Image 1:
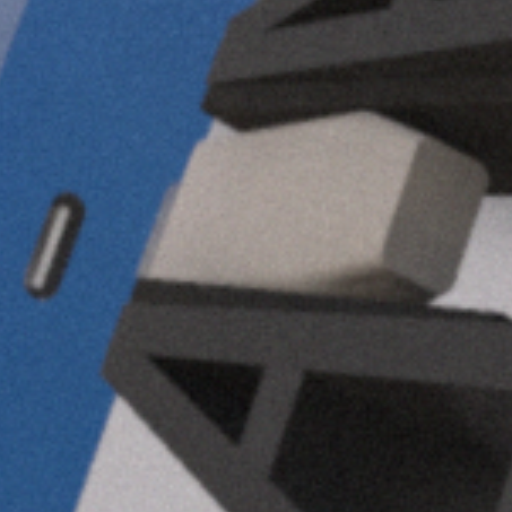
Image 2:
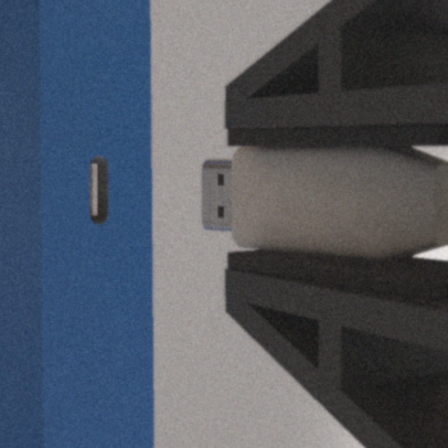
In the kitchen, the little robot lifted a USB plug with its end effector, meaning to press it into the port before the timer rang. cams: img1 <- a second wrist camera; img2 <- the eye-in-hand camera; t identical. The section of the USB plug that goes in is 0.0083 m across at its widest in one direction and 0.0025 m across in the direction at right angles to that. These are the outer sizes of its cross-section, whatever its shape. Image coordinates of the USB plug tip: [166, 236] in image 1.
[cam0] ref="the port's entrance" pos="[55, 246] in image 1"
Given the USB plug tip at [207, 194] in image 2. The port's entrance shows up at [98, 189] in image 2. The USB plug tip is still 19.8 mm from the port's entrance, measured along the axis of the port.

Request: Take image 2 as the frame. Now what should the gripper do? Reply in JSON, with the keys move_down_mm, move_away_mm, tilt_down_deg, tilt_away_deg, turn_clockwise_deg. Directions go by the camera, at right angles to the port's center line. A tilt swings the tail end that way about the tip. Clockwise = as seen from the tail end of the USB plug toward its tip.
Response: {"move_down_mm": 0.0, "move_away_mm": 0.0, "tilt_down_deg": 0, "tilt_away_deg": 0, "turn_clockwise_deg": -1}
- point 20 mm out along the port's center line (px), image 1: [168, 237]
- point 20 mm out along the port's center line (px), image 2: [209, 194]
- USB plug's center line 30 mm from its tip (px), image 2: [426, 203]
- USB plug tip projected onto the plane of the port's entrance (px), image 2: [99, 190]
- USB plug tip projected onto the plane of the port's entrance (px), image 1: [54, 245]
